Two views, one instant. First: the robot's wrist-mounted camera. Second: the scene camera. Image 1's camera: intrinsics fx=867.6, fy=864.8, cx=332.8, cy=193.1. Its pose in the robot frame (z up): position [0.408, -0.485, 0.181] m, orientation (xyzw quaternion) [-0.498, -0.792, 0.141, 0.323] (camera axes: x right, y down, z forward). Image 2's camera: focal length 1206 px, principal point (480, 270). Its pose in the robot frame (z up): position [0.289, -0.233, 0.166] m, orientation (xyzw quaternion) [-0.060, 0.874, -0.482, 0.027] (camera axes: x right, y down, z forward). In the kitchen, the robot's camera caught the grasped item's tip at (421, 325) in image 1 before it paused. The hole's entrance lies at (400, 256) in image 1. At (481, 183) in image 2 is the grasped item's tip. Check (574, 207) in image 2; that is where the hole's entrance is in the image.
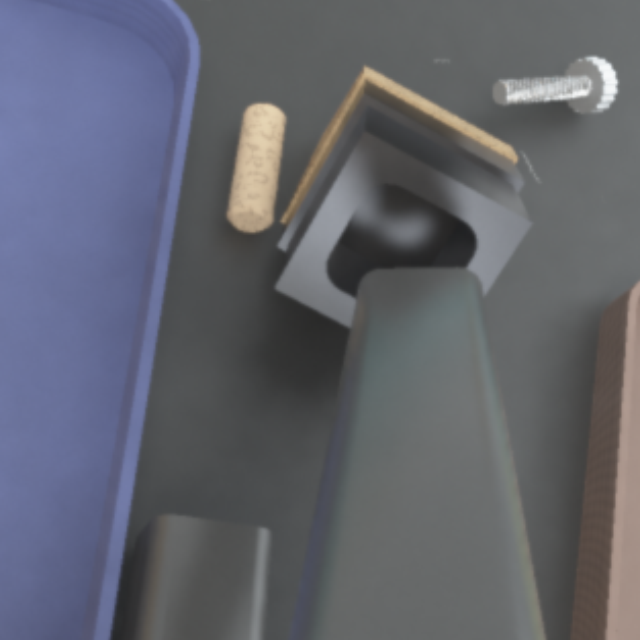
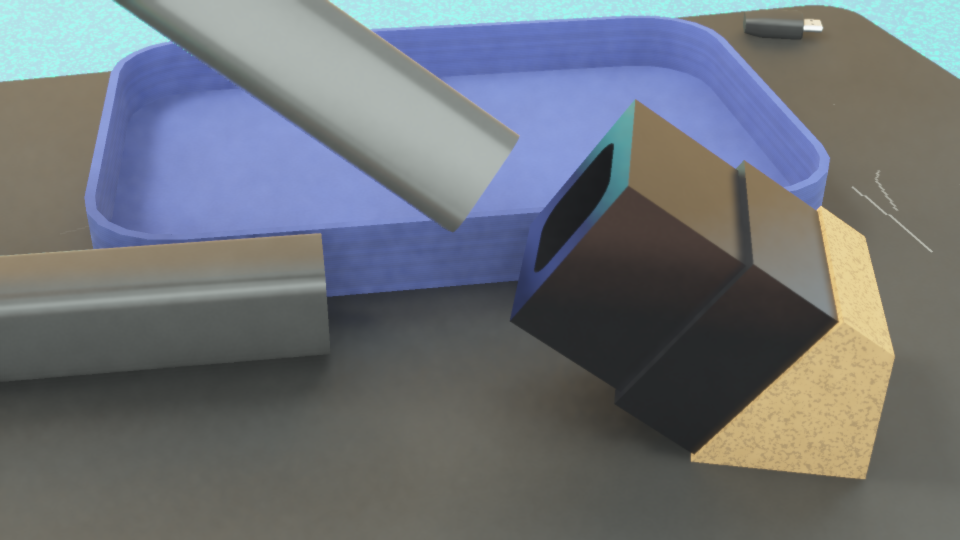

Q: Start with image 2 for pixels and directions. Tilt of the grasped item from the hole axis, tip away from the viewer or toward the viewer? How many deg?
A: Toward, 3°

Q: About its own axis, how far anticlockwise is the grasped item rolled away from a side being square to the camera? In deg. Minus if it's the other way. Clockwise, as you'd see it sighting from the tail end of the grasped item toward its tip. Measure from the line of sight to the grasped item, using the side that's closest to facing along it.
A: 4

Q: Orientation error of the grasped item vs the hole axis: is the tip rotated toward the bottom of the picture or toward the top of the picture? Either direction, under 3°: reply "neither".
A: neither

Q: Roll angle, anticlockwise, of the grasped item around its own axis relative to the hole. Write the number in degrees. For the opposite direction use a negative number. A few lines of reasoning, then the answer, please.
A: Across its tip, its midline runs from (449, 231) to (513, 136)
Matched to the hole, that would run from (450, 222) to (513, 142)
So it's rolled about 32° anticlockwise
Answer: 32

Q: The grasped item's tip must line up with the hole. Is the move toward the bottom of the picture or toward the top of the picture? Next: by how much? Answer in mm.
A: Up, 6.4 mm

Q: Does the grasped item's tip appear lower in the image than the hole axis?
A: Yes

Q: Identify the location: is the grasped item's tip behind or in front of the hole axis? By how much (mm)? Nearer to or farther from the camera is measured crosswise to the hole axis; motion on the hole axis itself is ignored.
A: In front, 3.7 mm

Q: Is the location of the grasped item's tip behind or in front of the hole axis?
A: In front

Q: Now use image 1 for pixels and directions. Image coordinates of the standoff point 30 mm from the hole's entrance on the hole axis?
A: (404, 317)

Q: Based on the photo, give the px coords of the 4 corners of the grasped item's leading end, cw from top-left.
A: (357, 269), (482, 267), (483, 381), (362, 381)

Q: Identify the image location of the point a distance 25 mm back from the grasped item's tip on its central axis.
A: (420, 389)

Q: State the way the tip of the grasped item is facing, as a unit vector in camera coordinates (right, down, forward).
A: [0.10, -0.26, 0.96]

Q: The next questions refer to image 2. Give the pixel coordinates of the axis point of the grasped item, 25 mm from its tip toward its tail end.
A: (376, 111)

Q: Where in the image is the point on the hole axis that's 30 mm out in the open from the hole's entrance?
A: (452, 125)

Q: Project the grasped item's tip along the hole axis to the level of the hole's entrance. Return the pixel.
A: (560, 235)

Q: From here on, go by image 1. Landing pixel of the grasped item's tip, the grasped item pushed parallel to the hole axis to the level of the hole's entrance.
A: (417, 285)

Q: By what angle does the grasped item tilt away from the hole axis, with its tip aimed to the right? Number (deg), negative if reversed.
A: 2

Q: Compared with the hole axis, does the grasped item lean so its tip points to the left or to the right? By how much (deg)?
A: Right, 2°

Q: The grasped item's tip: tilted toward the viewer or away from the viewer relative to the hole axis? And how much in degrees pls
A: Away, 2°
